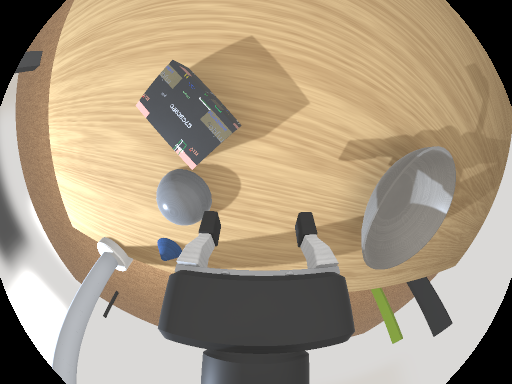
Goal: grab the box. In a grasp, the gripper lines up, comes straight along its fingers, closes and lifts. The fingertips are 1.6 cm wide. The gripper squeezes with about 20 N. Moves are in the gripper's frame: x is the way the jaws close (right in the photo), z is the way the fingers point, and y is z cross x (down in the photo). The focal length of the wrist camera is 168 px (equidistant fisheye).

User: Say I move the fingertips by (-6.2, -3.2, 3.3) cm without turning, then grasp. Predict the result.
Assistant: The fingers miss it, and close on air.

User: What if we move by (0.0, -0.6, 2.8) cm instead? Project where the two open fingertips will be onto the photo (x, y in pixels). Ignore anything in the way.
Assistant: (224, 189) and (292, 189)

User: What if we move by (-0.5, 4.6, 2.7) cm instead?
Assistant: (226, 226) and (281, 227)
